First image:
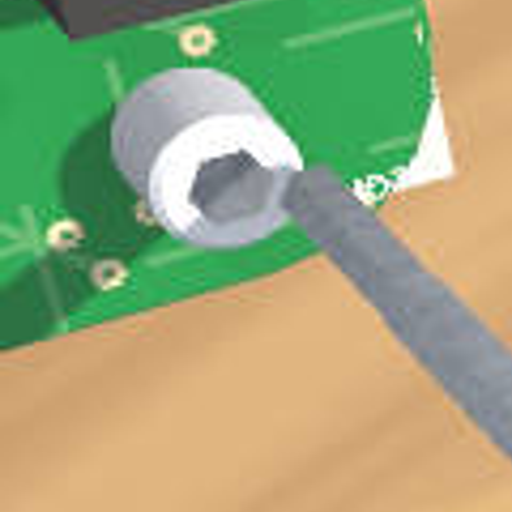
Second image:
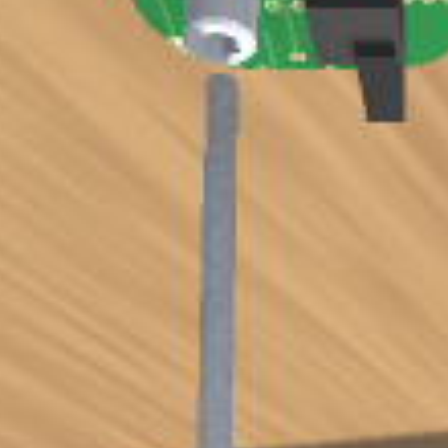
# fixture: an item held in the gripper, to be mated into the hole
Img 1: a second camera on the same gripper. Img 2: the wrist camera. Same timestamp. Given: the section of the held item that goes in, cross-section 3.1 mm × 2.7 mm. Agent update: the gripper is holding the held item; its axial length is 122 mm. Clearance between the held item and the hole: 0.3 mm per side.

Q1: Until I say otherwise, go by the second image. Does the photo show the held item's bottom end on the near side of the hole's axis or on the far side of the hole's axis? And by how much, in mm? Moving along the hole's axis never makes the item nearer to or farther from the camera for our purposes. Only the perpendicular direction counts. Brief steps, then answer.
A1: The second image: tip at [222, 80], hole at [219, 45]
The first image: tip at [311, 192], hole at [231, 187]
Let g be the gap along the axis, d the offset away from the second image's camera, and s the offset to the right in the second image
s ≈ 0.4 mm
In the second image it looks 2.8 mm out along the axis: 0.84 g + 0.54 d = 2.8
In the first image it looks 2.5 mm across the axis (right is positive): 0.83 d + 0.56 s = 2.5
Solving: g = 1.6 mm, d = 2.7 mm
Answer: far side, 2.7 mm
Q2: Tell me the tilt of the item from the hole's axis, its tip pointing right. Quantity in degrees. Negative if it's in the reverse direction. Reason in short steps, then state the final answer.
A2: Tip at [222, 80]
30 mm back along its center line: [215, 402]
If it were straight, that would be at [211, 398]
The difference has a component of 3.8 px right
At about 11.25 px/mm, that's 3.8 / 11.25 = 0.3 mm
Its tail end leans asin(0.3 / 30) = 1° that way, so its tip points left
Answer: -1
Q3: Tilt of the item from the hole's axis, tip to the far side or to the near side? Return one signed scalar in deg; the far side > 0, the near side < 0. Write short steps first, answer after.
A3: Tip at [222, 80]
30 mm back along its center line: [215, 402]
If it were straight, that would be at [211, 398]
The difference has a component of 4.5 px to the far side
At about 4.13 px/mm, that's 4.5 / 4.13 = 1.1 mm
Its tail end leans asin(1.1 / 30) = 2° that way, so its tip points to the near side
Answer: -2
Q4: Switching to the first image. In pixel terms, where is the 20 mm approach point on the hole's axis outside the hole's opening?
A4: [428, 429]
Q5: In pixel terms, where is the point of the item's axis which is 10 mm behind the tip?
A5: [417, 306]
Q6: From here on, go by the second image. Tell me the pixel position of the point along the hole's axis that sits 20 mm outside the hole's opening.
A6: [212, 259]
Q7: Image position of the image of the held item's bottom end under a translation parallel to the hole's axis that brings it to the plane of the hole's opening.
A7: [222, 64]
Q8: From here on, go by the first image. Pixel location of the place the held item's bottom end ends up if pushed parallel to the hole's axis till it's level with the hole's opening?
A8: [297, 175]
